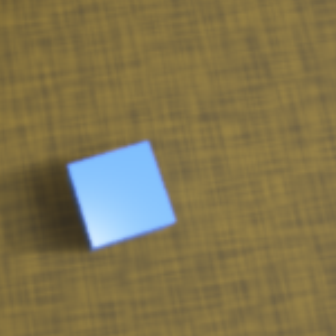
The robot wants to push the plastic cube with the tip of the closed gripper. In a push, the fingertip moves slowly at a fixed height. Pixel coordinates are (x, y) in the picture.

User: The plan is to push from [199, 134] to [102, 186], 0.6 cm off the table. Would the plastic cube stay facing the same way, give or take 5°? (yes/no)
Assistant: no
